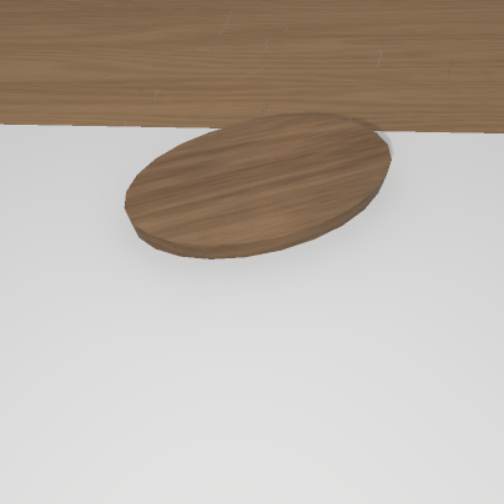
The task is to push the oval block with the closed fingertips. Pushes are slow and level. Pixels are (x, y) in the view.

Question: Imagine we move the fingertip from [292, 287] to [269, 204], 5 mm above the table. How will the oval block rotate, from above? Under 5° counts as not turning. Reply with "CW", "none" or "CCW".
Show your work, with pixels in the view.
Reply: In the view, it goes mostly up.
The center of mass is at [260, 184].
The push's line passes through the center of mass.
Pushing up, through the center of mass, slides it with almost no turn.
Answer: none
